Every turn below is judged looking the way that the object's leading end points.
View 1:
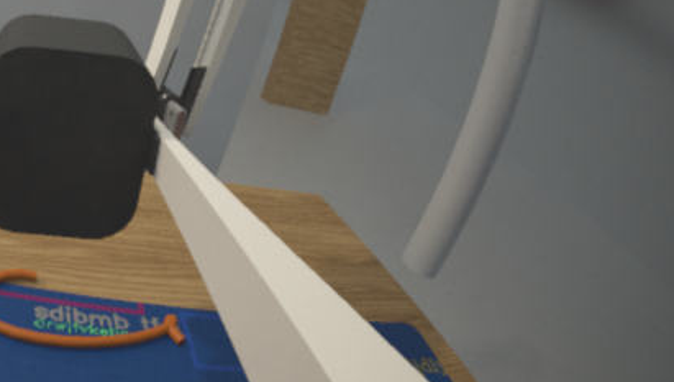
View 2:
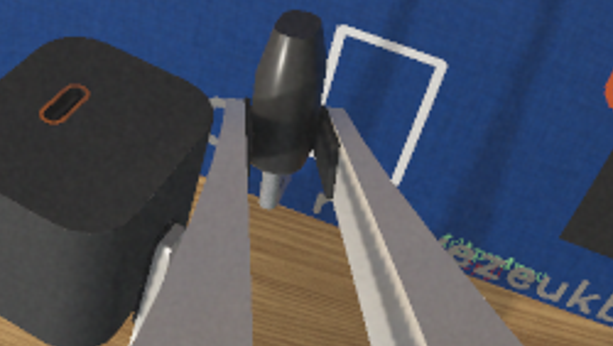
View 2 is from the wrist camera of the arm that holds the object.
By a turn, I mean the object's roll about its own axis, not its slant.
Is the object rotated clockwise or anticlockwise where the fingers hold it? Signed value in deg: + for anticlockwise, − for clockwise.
-18.0
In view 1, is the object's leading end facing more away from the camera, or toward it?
Toward
